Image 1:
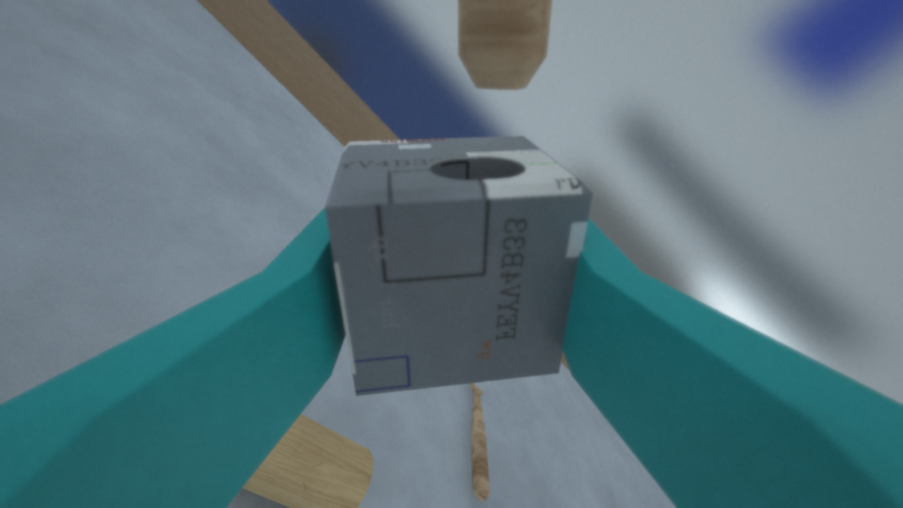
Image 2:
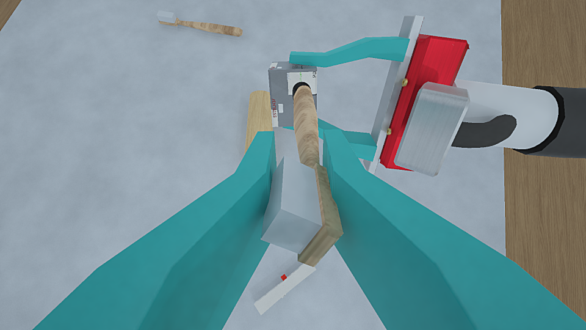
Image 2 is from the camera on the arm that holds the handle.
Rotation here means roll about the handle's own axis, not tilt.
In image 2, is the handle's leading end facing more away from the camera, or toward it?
away
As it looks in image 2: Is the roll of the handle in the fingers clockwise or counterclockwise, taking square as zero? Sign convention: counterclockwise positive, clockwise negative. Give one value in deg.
-30
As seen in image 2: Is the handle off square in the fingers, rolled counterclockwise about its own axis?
no
